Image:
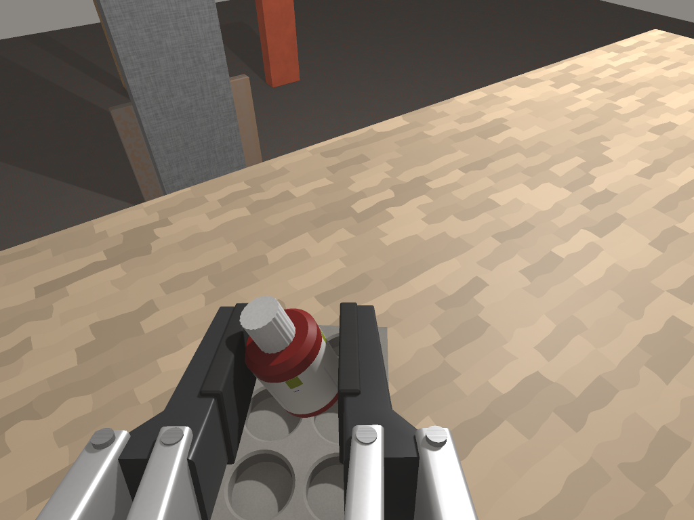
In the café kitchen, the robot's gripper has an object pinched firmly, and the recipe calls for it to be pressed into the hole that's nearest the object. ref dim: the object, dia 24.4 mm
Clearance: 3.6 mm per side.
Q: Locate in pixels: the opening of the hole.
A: (338, 487)

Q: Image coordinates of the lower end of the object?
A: (314, 386)

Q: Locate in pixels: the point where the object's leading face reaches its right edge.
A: (341, 378)

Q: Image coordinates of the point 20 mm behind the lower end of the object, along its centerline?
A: (290, 355)

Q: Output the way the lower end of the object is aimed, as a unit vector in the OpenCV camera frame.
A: [0.32, 0.69, 0.65]

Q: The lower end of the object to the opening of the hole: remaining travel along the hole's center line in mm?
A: 92.1 mm

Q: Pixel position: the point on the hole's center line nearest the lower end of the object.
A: (332, 387)

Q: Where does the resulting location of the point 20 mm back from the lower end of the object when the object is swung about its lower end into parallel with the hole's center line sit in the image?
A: (310, 353)

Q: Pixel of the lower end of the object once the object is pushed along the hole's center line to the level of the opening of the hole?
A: (325, 486)

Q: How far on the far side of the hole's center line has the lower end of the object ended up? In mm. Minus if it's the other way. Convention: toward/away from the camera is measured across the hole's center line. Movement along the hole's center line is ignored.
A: 1.2

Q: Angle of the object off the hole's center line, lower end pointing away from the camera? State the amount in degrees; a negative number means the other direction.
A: -2.2

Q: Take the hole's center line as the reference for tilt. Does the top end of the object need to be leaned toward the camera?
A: Yes

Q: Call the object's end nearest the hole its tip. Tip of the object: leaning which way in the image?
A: Right

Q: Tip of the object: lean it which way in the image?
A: Left

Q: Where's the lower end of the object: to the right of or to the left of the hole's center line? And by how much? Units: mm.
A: 6.3 mm left

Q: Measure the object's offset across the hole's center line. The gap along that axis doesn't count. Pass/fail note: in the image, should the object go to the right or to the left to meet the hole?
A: To the right
